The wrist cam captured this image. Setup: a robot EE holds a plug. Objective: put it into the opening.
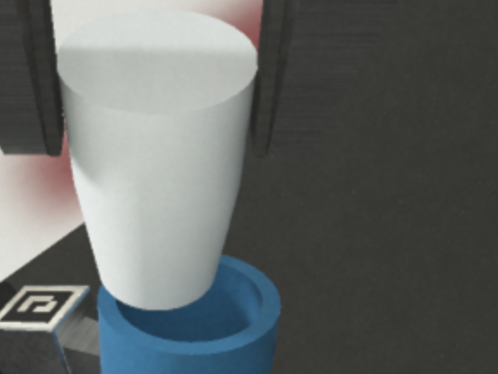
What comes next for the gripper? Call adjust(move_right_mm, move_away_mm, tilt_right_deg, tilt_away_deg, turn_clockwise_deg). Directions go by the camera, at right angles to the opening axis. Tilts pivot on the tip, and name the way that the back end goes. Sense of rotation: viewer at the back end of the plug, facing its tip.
adjust(4.6, 0.3, 0, 12, 0)
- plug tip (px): (157, 267)
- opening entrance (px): (189, 297)
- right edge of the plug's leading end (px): (216, 268)
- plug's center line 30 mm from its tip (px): (157, 75)
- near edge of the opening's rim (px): (189, 342)
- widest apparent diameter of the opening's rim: 147 px
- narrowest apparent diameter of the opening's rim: 83 px
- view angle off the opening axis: 55°
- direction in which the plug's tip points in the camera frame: [-0.01, 0.65, 0.76]
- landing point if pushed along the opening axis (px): (157, 297)
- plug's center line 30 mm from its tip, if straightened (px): (160, 52)
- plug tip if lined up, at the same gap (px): (190, 266)
